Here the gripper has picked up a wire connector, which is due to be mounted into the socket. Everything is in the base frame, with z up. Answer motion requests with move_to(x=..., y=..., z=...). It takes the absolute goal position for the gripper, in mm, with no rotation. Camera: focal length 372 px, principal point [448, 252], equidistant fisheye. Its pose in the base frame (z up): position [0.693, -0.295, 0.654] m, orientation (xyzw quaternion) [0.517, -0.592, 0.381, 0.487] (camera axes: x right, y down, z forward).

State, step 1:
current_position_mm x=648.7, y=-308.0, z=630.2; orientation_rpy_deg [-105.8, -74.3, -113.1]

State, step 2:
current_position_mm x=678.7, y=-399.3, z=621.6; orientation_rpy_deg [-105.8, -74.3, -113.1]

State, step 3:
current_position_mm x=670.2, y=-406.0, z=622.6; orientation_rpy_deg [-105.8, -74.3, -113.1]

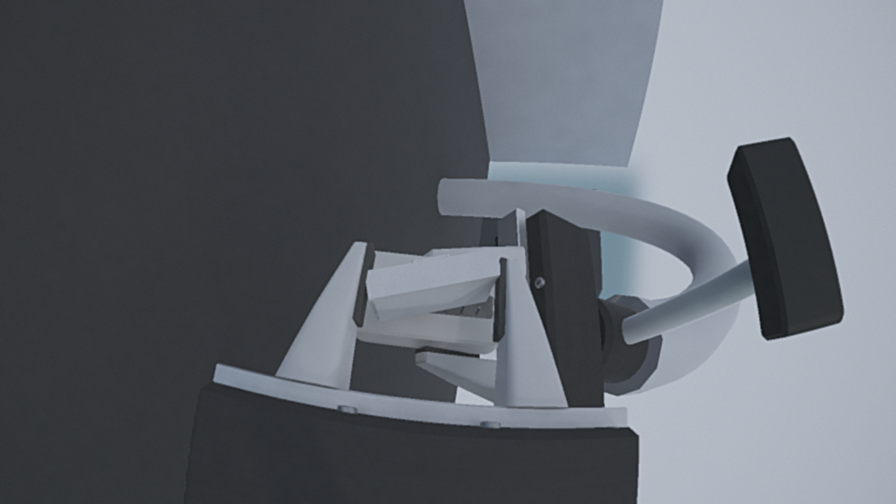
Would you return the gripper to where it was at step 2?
move_to(x=678.7, y=-399.3, z=621.6)
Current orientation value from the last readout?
[-105.8, -74.3, -113.1]
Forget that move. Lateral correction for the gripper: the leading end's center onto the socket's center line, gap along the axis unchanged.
move_to(x=670.4, y=-407.0, z=625.2)
